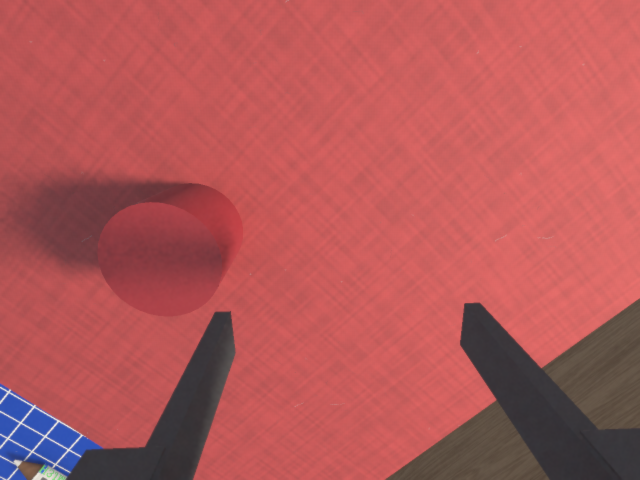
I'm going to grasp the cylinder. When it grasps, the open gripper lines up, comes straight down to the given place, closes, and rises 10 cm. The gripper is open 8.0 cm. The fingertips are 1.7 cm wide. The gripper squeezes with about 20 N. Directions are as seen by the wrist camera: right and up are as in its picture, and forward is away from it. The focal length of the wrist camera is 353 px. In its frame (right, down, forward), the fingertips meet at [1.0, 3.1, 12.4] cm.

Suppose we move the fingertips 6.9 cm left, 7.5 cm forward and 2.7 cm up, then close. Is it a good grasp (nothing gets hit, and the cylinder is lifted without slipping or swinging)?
No.

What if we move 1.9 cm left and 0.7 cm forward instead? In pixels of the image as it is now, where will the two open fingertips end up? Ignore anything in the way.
[187, 325] and [402, 318]

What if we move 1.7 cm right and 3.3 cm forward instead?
[289, 311] and [468, 305]

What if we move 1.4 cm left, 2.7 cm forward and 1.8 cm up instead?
[215, 273] and [403, 266]

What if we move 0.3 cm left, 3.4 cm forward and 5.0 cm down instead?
[246, 423] and [424, 416]

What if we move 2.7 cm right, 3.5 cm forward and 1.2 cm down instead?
[312, 338] and [489, 331]

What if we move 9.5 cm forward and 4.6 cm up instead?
[271, 217] and [399, 213]

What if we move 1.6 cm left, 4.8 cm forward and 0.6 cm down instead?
[225, 318] and [389, 312]

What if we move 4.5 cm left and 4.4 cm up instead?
[105, 205] and [333, 197]
